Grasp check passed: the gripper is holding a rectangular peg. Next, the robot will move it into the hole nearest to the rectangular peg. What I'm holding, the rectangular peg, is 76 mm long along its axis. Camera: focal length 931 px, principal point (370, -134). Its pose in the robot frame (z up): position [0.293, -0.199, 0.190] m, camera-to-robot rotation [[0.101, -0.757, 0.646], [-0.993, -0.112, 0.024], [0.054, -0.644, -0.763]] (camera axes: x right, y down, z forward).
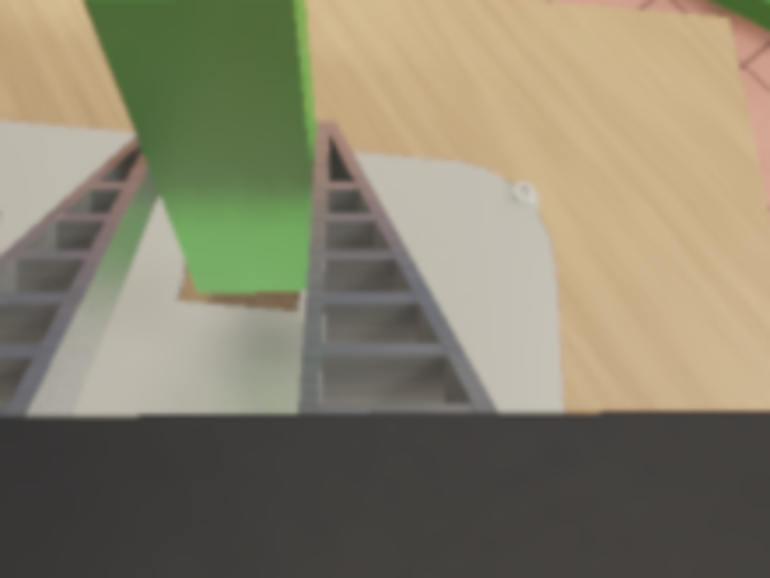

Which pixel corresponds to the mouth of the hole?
(243, 269)
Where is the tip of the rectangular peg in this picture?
(262, 257)
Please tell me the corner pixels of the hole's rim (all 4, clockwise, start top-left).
(190, 228), (307, 238), (298, 312), (176, 301)
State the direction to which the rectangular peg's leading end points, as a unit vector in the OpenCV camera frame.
[-0.01, 0.67, 0.74]
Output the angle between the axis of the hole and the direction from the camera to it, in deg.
17.2°
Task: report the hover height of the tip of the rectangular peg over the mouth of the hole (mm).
23.2 mm
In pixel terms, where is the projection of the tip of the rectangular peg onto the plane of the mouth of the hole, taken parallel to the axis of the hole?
(267, 301)
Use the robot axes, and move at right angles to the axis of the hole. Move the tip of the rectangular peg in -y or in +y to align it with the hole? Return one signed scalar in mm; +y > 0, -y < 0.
5.0
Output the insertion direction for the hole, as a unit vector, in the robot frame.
[0.00, 0.00, -1.00]
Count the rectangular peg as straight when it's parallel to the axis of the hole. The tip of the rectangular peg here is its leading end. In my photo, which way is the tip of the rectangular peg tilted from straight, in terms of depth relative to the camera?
Toward the camera
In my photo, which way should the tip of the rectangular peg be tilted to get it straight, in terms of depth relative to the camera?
Away from the camera
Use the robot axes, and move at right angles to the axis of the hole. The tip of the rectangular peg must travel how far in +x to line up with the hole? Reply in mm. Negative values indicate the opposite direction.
4.7
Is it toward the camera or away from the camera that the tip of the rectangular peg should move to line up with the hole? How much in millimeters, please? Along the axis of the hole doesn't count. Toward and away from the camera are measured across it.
Away, 6.0 mm
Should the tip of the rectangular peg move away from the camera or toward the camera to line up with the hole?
Away
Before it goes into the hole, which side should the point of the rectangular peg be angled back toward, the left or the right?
It should be angled back toward the left.
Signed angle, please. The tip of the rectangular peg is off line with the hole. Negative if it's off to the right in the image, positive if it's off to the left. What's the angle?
-2.3°
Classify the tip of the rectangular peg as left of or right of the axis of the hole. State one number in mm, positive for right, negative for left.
3.3
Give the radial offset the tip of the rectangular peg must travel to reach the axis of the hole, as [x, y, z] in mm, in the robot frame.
[4.7, 5.0, 0.0]
